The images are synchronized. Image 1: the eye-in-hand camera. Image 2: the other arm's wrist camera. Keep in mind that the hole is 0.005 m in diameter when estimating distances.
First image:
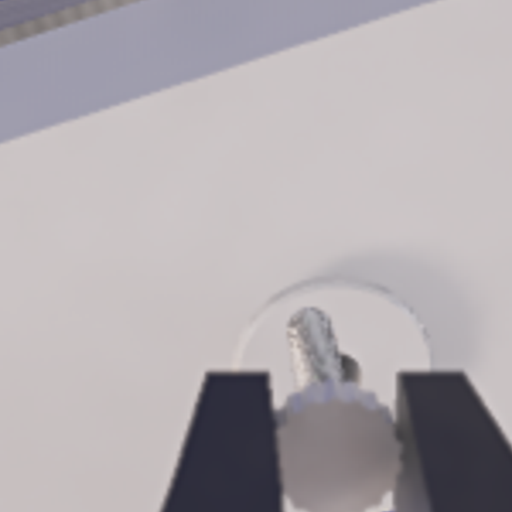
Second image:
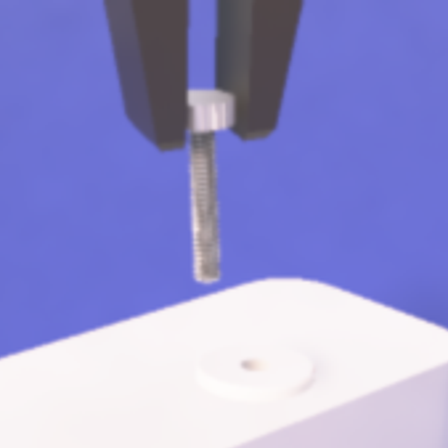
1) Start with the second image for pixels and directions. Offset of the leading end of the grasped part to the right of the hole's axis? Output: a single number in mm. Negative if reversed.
-7.4

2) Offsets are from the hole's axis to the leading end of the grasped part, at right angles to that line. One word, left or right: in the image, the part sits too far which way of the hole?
left

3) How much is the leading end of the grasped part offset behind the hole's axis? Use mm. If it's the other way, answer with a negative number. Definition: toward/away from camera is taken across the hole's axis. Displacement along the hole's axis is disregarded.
6.8

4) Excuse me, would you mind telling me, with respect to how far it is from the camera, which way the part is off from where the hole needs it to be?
Too far from the camera

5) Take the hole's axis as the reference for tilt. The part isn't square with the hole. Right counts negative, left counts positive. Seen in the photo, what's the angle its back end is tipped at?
3°

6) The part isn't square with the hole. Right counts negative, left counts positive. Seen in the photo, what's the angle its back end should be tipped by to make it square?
-3°

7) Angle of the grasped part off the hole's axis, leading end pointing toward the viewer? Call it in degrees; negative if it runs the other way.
0

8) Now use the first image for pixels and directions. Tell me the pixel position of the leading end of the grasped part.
[309, 327]

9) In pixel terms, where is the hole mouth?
[334, 378]

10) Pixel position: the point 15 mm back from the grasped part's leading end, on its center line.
[323, 397]

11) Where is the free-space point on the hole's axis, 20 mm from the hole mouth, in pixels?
[364, 478]

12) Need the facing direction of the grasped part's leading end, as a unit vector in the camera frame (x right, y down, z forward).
[0.00, -0.29, 0.96]

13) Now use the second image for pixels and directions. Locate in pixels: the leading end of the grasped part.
[207, 277]

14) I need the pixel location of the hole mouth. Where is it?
[255, 364]

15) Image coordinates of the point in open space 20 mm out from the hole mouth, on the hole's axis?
[258, 235]

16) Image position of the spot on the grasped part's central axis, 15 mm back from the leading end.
[203, 178]

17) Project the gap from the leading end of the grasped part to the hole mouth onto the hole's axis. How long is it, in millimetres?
11.0 mm

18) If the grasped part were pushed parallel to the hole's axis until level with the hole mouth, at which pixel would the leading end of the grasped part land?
[207, 346]

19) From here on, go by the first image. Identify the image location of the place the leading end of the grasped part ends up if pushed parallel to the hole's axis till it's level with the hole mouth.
[295, 280]

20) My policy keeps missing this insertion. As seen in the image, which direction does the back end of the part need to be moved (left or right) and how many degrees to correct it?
Right, 2 degrees

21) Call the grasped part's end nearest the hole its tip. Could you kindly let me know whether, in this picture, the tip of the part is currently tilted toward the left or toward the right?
The tip is tilted toward the right.

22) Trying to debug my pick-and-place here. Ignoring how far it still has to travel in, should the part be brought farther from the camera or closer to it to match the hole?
Farther

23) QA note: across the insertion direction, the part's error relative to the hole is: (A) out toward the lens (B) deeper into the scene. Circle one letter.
A
